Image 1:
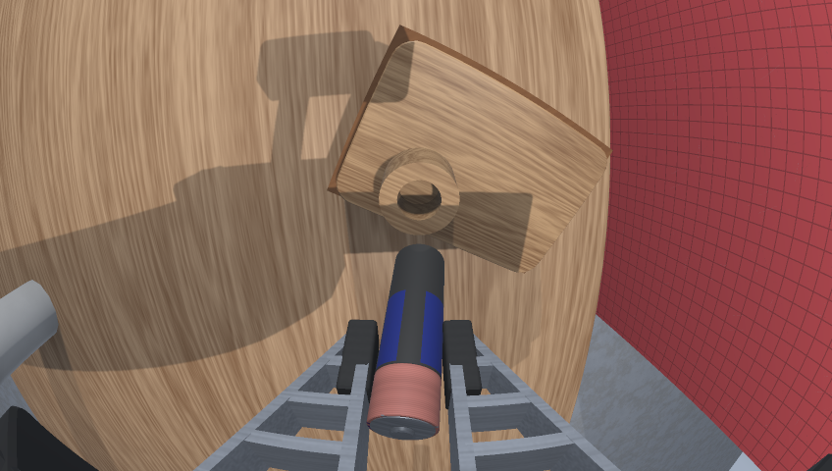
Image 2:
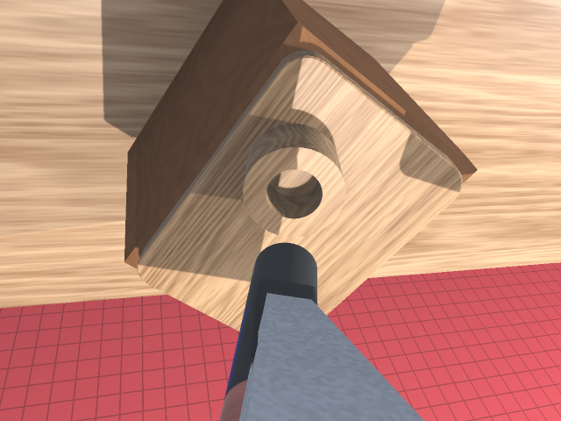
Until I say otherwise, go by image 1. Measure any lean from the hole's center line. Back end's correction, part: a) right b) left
a
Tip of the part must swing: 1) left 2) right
1
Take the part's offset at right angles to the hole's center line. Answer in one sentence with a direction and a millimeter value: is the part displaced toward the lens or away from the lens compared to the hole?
It is displaced 3 mm away from the lens.
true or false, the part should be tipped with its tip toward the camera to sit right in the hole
false
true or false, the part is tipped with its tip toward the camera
true
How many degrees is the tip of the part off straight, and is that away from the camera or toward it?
5.1°, toward the camera
